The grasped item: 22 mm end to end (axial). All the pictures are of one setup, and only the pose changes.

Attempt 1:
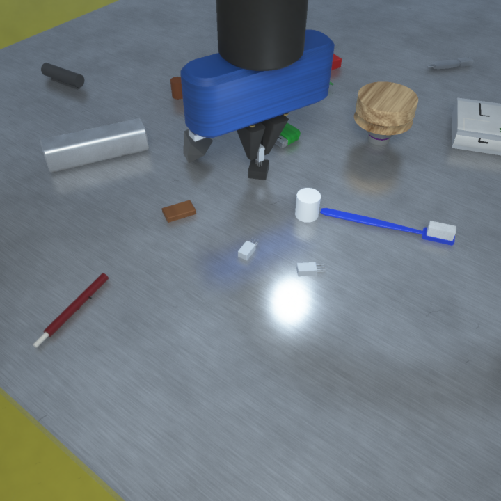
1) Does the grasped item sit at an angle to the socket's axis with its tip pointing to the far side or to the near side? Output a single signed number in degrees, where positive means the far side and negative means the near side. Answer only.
0
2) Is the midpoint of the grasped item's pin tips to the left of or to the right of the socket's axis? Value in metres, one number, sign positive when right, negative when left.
0.0000
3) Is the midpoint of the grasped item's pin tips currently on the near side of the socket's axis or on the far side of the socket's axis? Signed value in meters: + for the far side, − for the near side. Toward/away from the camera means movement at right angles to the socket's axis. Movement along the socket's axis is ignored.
0.0001
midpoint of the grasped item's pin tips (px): (258, 164)

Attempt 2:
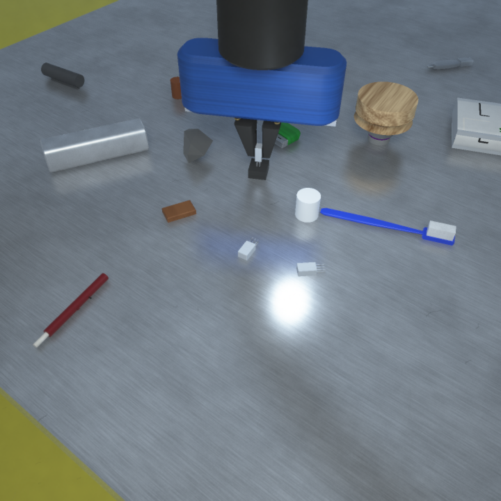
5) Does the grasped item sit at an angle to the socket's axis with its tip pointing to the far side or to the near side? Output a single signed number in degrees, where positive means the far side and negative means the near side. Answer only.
0
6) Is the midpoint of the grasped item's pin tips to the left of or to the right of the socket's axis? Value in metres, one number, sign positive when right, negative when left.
0.0000
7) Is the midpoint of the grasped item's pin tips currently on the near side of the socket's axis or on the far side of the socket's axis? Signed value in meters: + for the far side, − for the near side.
0.0000
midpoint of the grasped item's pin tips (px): (258, 165)

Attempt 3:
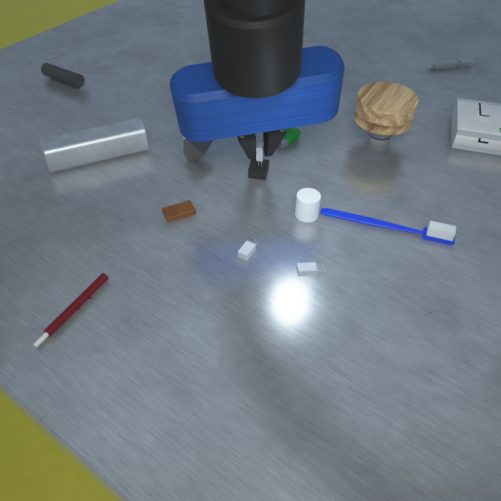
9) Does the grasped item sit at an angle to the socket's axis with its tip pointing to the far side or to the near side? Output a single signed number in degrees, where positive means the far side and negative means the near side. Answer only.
0
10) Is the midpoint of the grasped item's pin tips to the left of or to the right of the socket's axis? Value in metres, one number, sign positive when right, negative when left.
0.0015
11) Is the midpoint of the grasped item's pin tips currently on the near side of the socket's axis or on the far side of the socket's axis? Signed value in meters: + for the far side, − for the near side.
0.0007
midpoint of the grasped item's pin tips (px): (260, 164)
